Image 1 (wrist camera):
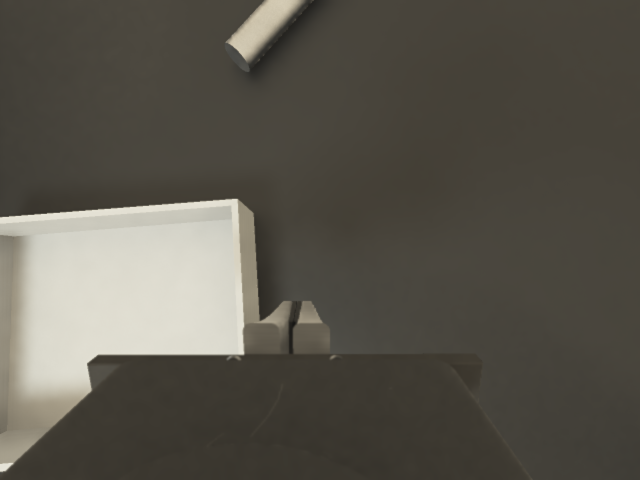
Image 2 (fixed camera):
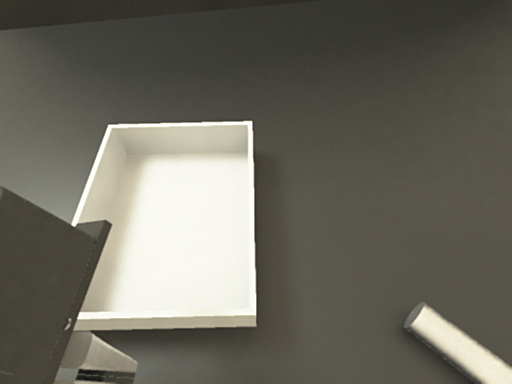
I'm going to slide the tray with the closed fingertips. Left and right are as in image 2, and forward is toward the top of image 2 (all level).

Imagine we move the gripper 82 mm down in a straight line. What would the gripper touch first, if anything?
The table
